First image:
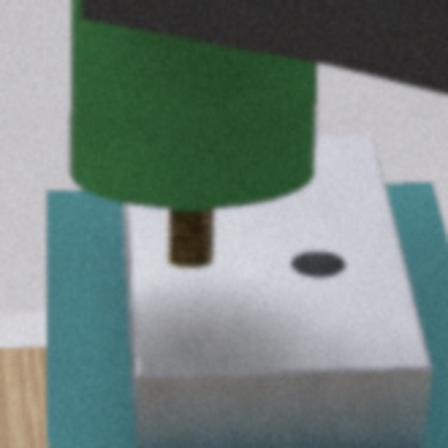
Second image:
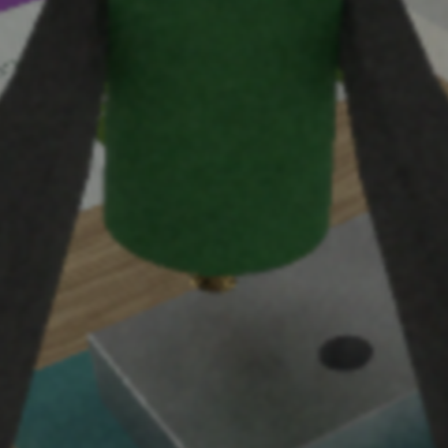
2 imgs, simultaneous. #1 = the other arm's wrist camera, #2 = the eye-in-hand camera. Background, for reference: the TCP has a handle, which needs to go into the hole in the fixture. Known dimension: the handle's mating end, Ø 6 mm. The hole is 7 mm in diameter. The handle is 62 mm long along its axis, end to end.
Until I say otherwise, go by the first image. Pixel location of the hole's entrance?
(318, 264)

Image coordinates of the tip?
(190, 261)

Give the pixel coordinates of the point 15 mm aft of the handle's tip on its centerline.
(192, 131)

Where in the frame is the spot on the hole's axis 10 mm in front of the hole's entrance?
(323, 187)

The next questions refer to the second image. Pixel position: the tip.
(213, 282)

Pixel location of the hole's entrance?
(345, 353)

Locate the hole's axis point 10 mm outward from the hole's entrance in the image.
(341, 292)

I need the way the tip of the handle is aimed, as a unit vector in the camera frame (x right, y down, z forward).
[-0.04, 0.93, 0.36]

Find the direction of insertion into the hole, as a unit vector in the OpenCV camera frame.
[0.10, 0.90, 0.42]

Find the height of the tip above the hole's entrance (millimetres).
5.5

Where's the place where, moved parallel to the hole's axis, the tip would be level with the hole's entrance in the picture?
(218, 314)

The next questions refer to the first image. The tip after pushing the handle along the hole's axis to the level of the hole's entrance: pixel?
(189, 303)

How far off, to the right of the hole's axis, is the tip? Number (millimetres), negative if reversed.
-15.7

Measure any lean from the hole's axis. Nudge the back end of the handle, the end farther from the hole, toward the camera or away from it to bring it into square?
Toward the camera

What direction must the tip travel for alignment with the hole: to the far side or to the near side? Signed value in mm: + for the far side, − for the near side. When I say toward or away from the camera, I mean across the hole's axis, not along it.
+10.5

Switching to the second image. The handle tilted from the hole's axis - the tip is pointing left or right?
left

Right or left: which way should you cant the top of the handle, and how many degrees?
Left, 8.2 degrees
